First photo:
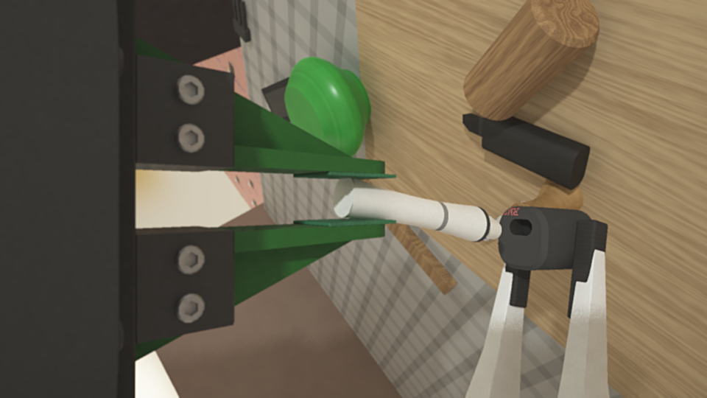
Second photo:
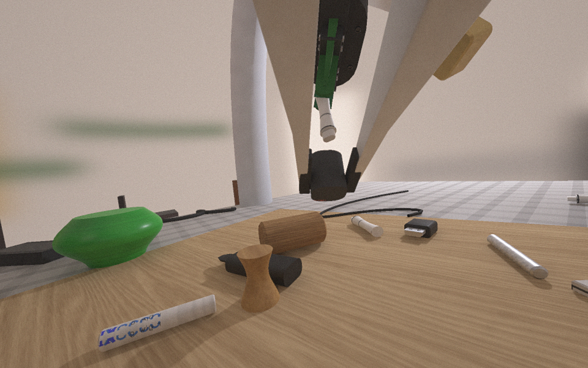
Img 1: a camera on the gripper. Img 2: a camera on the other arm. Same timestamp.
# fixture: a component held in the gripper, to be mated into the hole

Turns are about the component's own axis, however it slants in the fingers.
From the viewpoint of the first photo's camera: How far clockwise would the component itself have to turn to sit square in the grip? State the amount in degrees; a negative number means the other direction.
-29
